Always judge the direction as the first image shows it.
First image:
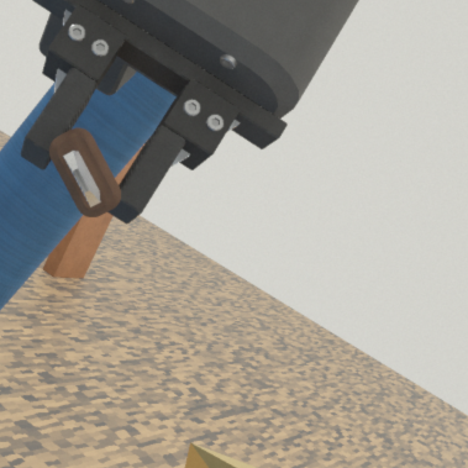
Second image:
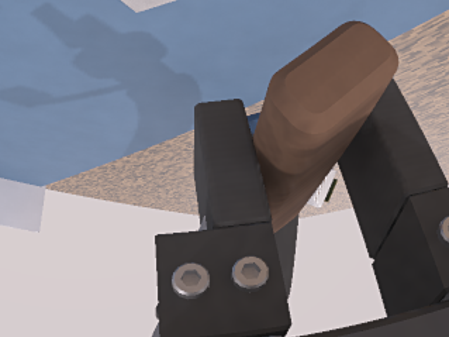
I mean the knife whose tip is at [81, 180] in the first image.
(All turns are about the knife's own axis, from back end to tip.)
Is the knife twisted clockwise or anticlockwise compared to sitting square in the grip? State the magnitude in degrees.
29.2 degrees clockwise
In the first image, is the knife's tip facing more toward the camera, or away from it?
Toward
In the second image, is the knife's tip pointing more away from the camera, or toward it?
Away
